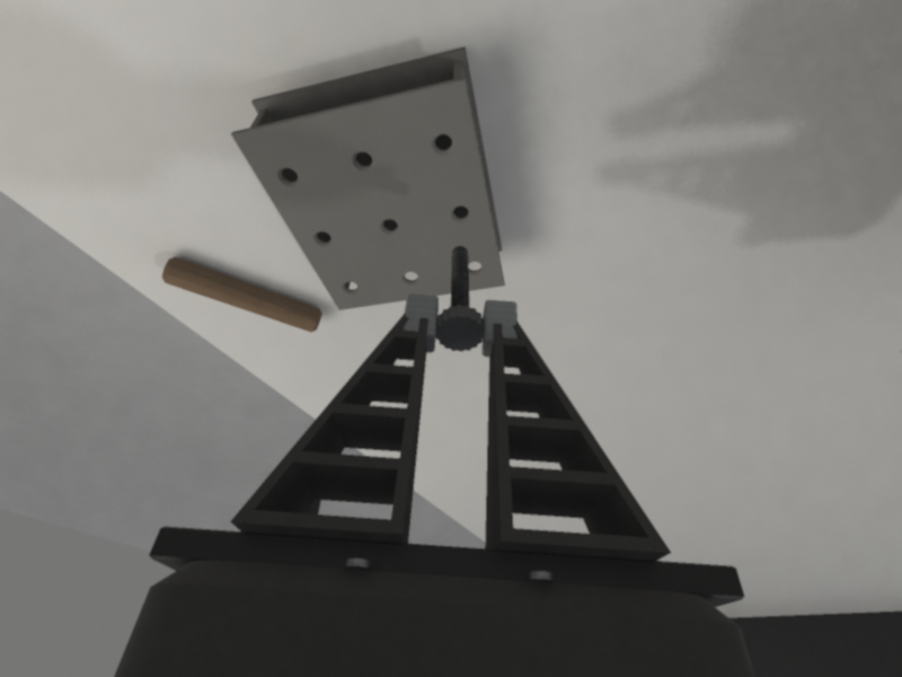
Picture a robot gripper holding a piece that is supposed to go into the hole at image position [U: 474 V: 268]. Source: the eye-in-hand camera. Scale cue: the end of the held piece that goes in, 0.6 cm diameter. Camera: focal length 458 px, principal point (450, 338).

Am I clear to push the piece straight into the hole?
Not yet. Tilt the piece's rear end 7° farther from the camera, pivoting on its leading end. Shift the piece 6 mm right and 40 mm farther from the camera. Then slide it straight in.
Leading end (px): (460, 252)
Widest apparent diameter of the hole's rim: 14 px
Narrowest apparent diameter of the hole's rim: 10 px
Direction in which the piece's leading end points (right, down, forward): [0.01, -0.70, 0.72]
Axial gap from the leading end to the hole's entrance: 35 mm
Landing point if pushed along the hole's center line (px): (460, 194)
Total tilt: 7°
